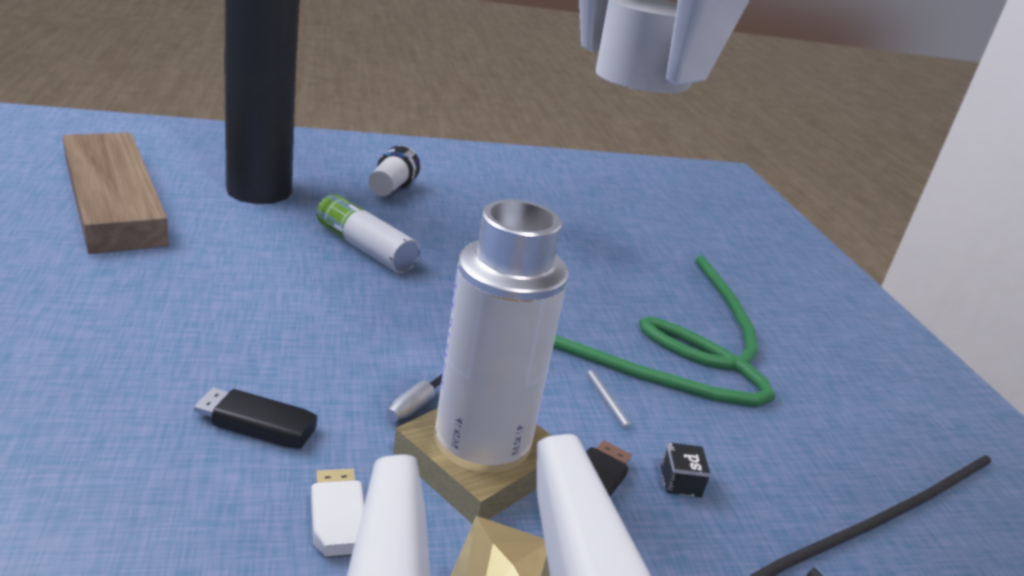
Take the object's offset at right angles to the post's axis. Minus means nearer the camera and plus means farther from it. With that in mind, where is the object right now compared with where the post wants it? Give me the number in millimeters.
+29.4 mm
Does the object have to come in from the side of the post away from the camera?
Yes
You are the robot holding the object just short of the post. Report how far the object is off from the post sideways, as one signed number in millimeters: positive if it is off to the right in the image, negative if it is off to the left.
+31.2 mm
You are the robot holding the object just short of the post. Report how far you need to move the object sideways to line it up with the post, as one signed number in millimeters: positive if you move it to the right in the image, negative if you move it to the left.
-31.2 mm
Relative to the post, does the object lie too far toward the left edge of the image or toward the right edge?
It lies too far toward the right edge.
